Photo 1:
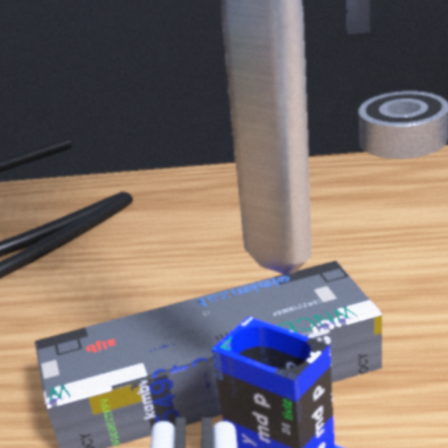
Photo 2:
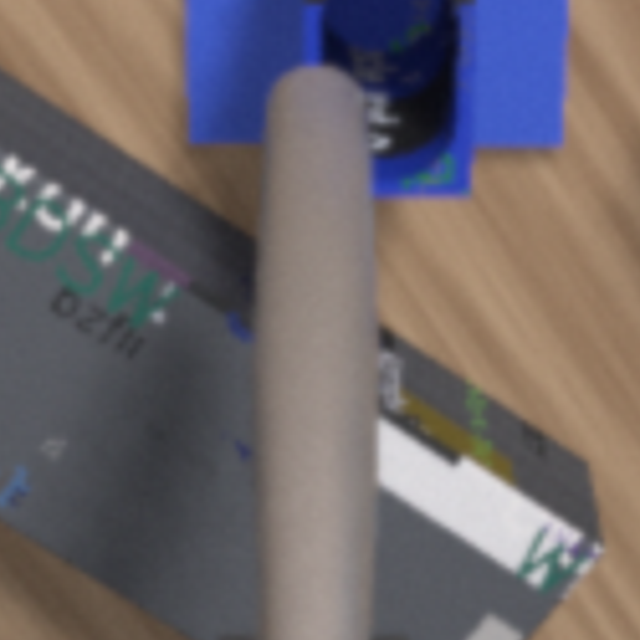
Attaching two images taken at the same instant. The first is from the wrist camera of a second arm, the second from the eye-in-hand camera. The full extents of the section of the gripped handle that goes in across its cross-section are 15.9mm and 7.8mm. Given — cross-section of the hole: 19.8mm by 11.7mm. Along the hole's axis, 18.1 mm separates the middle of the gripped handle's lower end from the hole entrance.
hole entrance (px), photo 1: (269, 346)
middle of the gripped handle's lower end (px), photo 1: (278, 265)
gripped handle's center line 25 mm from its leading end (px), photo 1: (271, 158)
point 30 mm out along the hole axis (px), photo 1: (257, 229)
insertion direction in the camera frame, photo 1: [0.13, 0.80, 0.59]
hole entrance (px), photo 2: (389, 71)
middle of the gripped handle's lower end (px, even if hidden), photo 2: (316, 147)
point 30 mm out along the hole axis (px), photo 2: (398, 202)
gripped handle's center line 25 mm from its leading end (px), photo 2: (316, 263)
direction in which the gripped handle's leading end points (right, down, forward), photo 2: [-0.02, -0.38, 0.92]
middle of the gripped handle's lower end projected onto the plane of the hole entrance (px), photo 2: (316, 72)
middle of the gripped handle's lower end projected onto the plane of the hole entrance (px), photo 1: (284, 332)
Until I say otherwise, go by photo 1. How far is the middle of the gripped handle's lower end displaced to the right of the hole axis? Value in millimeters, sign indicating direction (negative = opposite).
4
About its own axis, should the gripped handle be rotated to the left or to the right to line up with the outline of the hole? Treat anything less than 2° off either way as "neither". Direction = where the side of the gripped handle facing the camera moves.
neither
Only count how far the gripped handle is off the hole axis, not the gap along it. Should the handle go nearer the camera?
Yes
